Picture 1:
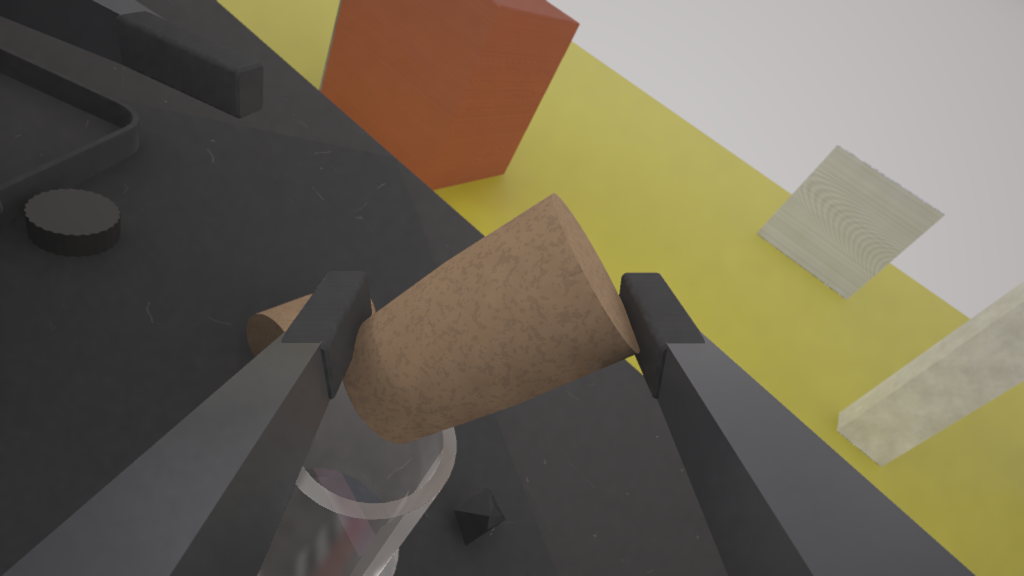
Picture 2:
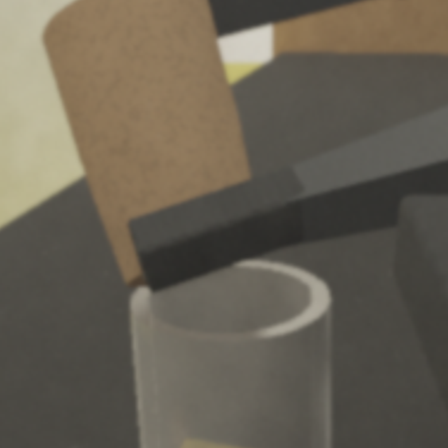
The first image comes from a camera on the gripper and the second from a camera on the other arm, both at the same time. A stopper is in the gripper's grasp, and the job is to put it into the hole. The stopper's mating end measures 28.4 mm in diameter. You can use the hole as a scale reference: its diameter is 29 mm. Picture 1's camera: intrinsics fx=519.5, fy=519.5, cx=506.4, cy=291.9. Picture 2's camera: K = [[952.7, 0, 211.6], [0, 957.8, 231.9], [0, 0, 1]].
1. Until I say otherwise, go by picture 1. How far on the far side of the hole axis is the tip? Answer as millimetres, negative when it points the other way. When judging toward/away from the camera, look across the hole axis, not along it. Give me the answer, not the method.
5.8
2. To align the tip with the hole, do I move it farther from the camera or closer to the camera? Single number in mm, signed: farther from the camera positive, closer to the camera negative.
-5.8
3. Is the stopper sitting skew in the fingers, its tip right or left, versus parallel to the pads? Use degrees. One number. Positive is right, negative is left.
-57
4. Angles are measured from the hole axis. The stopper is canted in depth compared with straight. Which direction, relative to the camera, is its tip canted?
Toward the camera
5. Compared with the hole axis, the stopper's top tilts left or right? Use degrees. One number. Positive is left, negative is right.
-31
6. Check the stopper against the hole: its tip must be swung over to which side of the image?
Right
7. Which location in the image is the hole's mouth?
(372, 430)
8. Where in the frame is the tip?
(385, 383)
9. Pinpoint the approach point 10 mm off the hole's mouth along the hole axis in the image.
(387, 399)
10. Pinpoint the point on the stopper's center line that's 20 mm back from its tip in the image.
(471, 338)
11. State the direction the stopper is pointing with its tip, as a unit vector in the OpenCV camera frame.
[-0.84, 0.46, 0.28]
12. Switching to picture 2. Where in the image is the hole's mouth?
(229, 297)
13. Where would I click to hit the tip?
(196, 266)
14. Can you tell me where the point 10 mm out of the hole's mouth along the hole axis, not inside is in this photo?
(227, 242)
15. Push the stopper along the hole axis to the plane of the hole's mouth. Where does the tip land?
(198, 304)
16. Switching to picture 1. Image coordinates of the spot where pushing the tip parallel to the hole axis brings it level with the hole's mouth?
(375, 404)
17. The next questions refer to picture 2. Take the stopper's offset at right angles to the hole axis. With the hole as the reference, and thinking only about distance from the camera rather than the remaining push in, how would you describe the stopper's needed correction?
Further from the camera
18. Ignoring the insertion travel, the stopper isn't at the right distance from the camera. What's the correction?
Move it farther from the camera.
